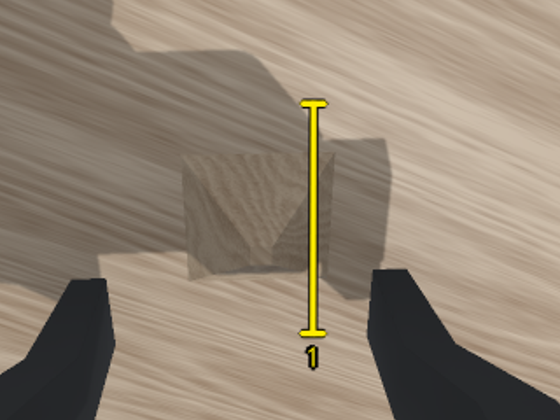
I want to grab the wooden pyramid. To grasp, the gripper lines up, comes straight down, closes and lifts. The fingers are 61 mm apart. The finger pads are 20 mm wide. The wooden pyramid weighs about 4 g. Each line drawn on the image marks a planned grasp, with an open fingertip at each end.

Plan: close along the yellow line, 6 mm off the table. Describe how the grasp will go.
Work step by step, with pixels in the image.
Open fingertips: (313, 103) and (312, 333)
Way in: clear.
The fingers overlap it by 8 mm from their tips.
They meet a corner or a slope.
That's too steep for friction to hold.
Answer: It slips out of the fingers as they lift.
